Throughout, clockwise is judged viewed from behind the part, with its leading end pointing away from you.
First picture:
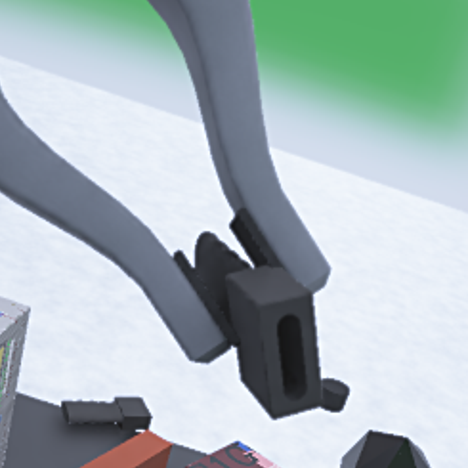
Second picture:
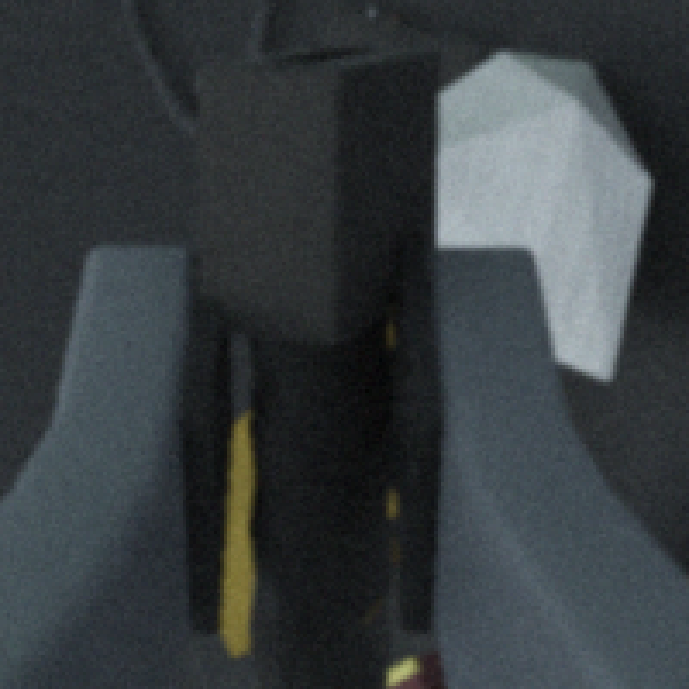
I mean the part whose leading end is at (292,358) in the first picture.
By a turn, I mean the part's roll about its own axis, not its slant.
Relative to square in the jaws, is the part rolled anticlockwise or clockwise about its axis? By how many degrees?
anticlockwise, 21 degrees
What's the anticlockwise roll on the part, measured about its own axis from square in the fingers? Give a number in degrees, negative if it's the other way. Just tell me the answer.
21
